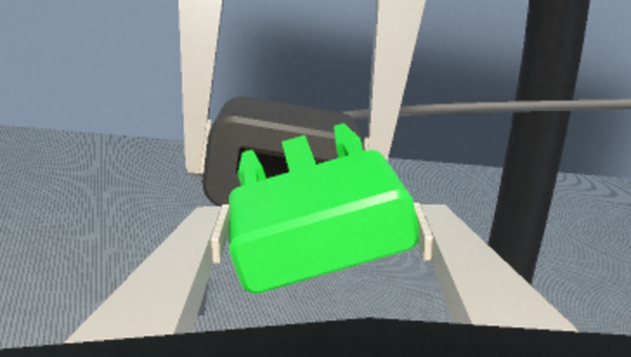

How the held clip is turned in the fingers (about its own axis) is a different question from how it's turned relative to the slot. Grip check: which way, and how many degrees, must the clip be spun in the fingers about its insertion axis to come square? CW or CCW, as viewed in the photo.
CW 14°
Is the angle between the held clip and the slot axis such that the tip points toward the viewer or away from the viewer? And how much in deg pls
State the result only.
toward, 1 degree
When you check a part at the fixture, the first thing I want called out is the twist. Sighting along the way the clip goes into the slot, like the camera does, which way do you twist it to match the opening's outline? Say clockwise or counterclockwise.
clockwise
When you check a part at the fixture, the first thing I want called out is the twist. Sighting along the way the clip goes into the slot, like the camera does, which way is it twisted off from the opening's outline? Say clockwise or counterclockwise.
counterclockwise
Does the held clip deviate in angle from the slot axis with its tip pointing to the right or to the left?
left
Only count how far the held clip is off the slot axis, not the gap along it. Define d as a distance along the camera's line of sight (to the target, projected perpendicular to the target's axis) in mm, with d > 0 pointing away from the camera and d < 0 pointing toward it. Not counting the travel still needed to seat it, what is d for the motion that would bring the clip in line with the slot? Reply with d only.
12.0
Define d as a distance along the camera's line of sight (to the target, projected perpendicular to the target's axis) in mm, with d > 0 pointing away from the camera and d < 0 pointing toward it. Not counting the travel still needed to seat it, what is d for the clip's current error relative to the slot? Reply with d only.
-12.0
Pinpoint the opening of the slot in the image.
[287, 168]
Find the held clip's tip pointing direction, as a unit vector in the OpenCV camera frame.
[-0.11, -0.38, 0.92]
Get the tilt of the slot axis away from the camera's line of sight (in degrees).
17 degrees
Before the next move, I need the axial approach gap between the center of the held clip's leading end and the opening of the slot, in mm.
28.0 mm
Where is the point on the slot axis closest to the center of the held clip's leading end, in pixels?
[282, 206]
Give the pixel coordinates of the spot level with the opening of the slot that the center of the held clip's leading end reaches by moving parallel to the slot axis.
[300, 123]
